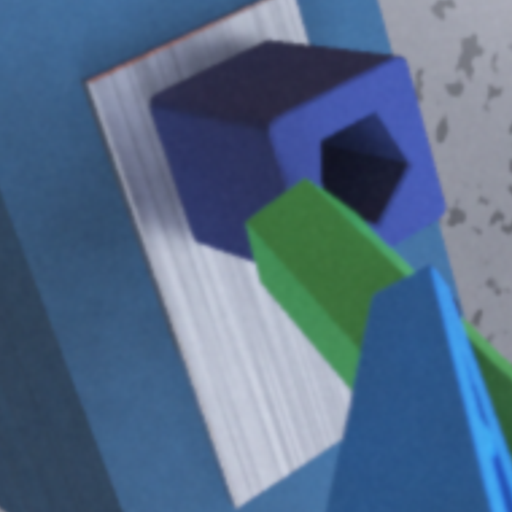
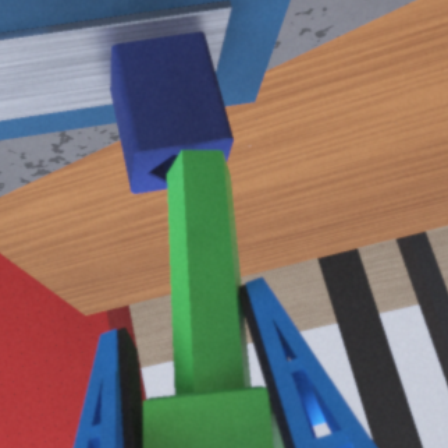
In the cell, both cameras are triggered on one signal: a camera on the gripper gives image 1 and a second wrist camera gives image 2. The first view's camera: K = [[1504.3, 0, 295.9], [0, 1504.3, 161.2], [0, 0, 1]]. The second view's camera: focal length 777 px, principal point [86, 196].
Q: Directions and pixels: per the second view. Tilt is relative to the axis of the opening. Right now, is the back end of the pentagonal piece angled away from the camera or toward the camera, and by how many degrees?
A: Toward the camera, 15.9 degrees
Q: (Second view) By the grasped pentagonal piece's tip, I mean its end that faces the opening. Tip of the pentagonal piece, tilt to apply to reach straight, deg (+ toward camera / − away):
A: 15.9°
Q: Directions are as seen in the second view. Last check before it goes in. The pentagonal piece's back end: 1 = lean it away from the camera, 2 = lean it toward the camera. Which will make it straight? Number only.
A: 1
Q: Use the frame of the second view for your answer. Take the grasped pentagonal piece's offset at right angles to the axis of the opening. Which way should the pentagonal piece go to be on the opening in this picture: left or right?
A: left
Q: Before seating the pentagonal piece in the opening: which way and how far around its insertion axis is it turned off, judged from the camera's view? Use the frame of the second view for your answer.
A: counterclockwise 17.6°
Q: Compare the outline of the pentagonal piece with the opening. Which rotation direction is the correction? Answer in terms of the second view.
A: Clockwise
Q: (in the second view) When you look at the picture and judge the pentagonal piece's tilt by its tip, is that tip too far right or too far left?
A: The tip is too far right.
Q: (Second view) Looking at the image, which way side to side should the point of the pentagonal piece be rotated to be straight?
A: Left
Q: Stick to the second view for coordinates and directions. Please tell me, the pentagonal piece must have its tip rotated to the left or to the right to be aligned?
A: To the left.
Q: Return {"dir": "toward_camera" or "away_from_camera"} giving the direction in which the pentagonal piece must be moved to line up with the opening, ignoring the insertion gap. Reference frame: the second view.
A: {"dir": "away_from_camera"}
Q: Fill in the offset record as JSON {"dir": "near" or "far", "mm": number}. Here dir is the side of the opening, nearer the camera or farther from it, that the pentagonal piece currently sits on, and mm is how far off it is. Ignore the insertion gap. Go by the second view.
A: {"dir": "near", "mm": 16}
